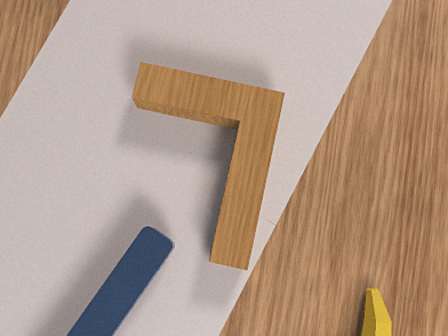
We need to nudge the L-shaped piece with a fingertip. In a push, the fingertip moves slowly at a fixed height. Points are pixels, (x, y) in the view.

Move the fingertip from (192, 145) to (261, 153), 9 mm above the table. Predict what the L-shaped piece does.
It slides along with almost no turn.
